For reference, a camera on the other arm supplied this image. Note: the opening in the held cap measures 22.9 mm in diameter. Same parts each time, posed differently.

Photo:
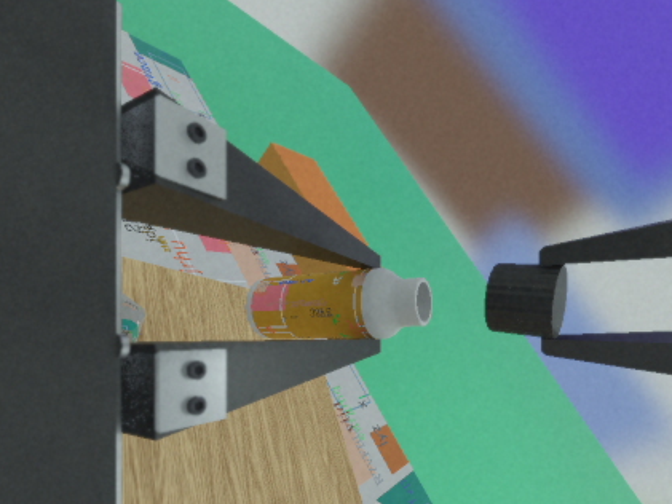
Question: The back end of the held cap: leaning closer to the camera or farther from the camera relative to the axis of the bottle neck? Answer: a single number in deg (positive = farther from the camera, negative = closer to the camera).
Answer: -7

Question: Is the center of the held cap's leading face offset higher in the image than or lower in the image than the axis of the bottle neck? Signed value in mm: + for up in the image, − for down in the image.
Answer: 0.6

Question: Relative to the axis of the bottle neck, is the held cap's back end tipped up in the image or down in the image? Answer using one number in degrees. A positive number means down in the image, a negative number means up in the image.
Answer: 7

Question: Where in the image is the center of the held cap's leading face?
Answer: x=496, y=297

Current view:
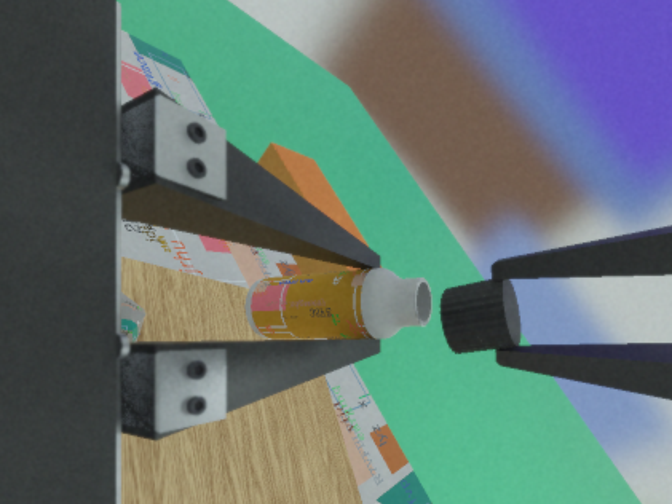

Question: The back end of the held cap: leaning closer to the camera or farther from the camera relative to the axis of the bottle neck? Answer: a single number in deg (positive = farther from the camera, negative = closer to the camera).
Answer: -3

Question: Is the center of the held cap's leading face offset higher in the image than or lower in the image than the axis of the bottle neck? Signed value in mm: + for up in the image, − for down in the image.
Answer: -8.8

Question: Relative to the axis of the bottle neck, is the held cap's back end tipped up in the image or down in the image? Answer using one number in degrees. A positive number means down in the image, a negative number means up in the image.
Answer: -8

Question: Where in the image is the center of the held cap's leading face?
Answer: x=453, y=321

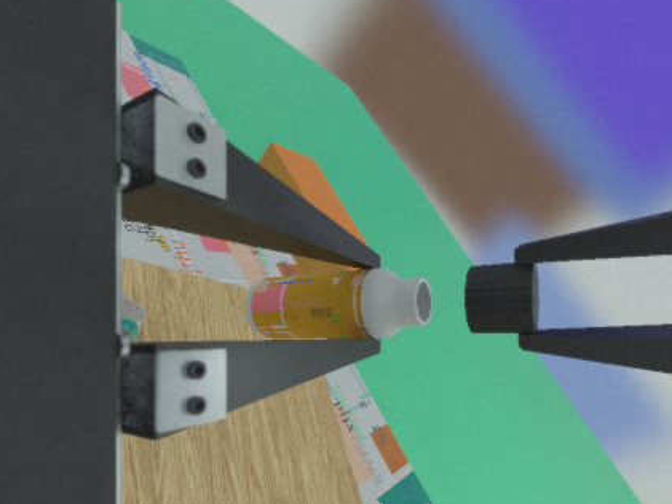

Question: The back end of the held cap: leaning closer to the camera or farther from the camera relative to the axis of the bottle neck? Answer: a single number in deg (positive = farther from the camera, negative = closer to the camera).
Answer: 0

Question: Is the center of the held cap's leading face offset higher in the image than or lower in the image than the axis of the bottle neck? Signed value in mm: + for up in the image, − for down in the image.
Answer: 0.0

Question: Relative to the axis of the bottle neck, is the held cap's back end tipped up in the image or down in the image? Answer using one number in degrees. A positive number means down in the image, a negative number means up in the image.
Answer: 0

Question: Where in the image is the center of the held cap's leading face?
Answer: x=473, y=299

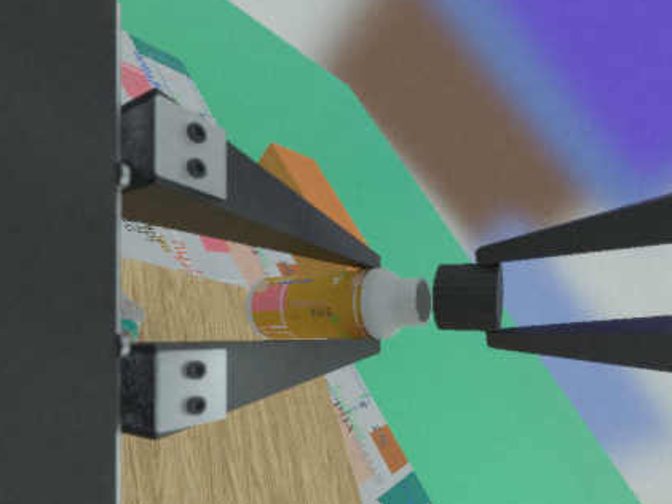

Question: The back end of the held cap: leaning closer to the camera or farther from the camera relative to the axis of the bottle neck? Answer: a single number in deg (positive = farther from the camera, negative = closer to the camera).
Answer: 4

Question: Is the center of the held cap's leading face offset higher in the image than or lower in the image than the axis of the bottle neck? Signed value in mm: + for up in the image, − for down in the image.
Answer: 1.7

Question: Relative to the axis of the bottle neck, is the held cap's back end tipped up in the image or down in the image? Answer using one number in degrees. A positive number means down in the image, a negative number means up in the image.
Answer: 3

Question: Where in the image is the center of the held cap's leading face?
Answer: x=440, y=297

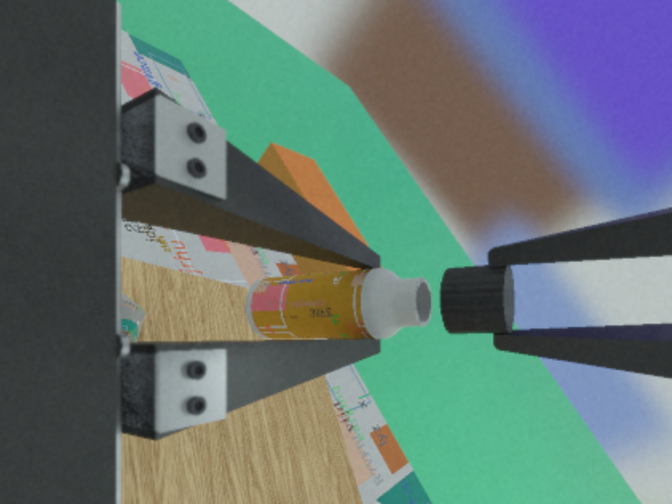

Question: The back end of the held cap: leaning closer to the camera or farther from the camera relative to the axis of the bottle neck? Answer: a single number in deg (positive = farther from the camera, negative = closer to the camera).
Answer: 0

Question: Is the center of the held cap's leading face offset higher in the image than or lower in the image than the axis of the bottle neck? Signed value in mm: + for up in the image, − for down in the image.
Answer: -0.1

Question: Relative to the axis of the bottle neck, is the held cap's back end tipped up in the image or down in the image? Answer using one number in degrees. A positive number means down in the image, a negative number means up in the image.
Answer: 0

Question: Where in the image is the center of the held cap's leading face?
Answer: x=450, y=301

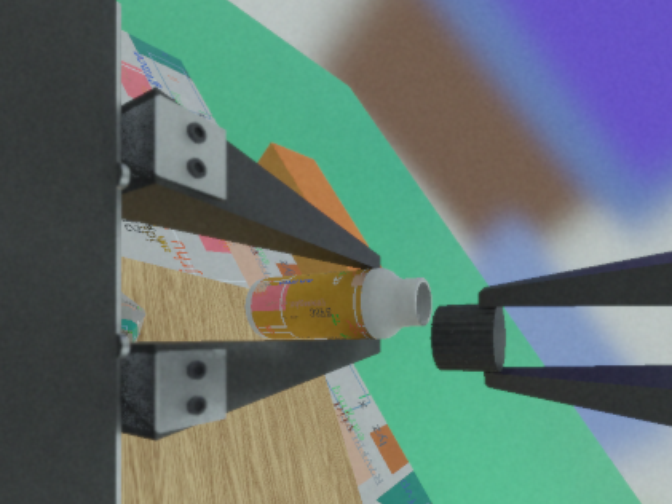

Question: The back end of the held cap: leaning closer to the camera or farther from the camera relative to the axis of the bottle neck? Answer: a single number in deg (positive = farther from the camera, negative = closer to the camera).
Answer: 0

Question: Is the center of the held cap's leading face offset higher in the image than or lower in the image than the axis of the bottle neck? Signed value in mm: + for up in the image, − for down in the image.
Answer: -16.2

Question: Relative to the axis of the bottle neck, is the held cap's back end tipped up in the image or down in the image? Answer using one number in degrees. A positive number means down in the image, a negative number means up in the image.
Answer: 0

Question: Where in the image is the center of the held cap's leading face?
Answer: x=441, y=337

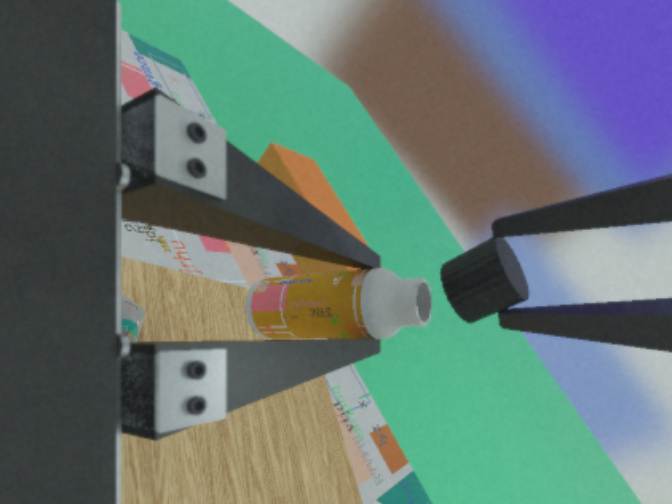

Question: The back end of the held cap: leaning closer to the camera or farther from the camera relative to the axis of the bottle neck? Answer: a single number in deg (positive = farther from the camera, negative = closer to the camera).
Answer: -7

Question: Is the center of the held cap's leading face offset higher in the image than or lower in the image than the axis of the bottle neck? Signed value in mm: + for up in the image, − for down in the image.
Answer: 3.3

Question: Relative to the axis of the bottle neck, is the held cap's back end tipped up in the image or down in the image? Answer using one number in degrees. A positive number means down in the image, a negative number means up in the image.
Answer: -21

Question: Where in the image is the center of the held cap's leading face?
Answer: x=458, y=293

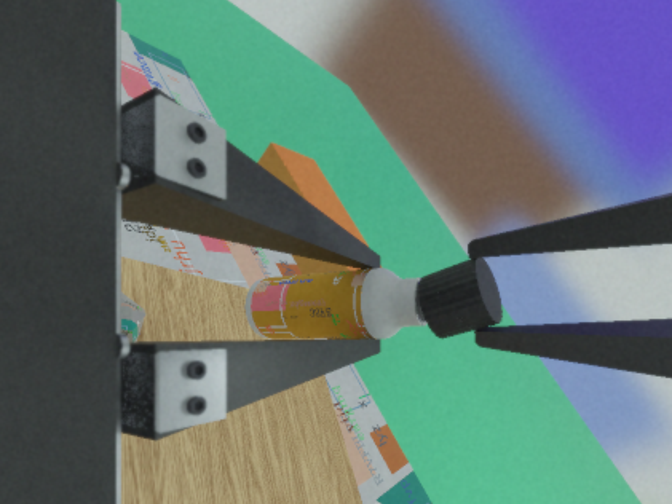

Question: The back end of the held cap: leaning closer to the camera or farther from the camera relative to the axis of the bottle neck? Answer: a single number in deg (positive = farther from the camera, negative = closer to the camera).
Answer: -4

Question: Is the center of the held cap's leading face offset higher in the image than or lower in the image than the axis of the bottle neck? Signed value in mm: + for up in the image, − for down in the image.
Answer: -2.5

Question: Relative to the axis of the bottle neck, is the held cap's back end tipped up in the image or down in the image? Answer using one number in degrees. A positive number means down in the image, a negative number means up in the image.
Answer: -15

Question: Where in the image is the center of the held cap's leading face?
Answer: x=434, y=307
